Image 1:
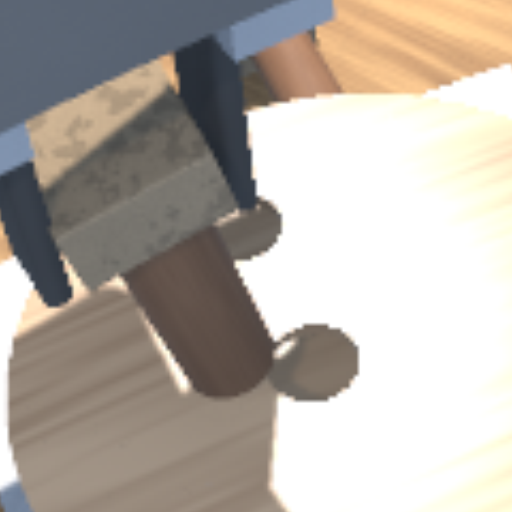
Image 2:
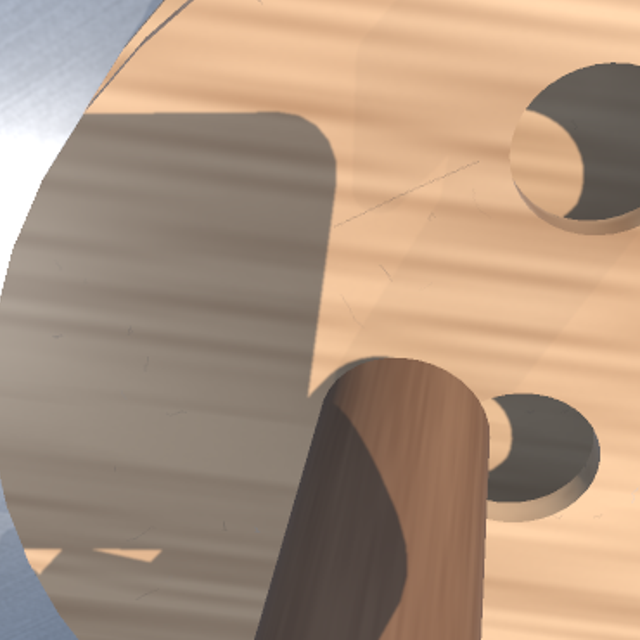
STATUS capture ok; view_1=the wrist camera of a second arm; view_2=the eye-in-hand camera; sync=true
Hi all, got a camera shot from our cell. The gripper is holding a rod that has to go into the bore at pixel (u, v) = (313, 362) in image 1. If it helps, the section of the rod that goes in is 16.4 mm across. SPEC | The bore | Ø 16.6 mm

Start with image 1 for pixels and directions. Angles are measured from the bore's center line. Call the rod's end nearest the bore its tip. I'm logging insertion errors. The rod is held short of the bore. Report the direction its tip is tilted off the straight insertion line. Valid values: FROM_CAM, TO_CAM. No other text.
FROM_CAM
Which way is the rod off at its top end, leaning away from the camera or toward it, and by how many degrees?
Toward the camera, 2°
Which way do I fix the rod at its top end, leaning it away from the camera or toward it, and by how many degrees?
Away from the camera, 2°
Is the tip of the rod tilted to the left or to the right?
The tip is tilted to the right.
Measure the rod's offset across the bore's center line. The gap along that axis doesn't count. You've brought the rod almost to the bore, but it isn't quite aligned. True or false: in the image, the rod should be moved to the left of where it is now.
False
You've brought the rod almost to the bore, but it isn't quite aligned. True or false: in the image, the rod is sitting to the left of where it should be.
True
